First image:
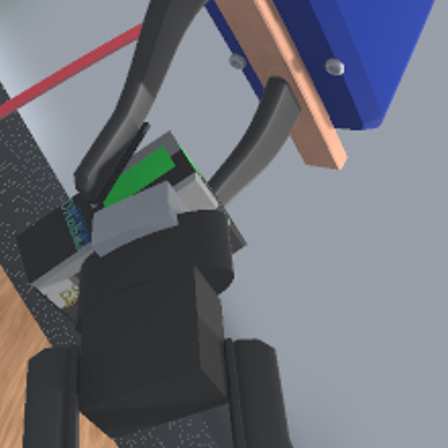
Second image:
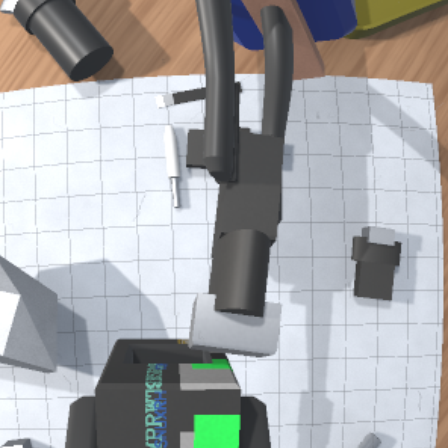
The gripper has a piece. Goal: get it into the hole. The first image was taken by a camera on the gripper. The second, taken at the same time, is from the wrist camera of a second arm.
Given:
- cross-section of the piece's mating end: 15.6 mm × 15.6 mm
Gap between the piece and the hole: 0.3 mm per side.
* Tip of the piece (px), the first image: (150, 222)
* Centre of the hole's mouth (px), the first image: (128, 277)
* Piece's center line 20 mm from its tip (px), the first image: (151, 301)
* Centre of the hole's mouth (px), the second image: (167, 353)
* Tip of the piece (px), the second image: (229, 351)
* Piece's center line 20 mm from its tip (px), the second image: (240, 251)
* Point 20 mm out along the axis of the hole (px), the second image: (167, 260)
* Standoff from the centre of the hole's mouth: 3.1 mm
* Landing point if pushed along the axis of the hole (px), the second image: (228, 366)
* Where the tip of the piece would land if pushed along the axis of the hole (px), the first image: (146, 212)
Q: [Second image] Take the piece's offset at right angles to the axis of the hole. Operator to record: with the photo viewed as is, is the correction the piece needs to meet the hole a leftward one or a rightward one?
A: Leftward
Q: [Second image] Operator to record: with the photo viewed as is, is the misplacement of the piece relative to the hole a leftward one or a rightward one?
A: Rightward
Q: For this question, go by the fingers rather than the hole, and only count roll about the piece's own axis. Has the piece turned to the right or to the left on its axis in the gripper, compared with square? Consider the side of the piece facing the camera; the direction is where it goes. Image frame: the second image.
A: Right
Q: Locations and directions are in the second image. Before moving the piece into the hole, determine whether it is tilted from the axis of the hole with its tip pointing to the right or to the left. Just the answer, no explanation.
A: Left
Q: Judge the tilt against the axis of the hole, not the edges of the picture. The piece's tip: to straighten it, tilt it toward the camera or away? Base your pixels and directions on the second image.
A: Away, by 16°.
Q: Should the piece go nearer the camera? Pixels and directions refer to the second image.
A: No
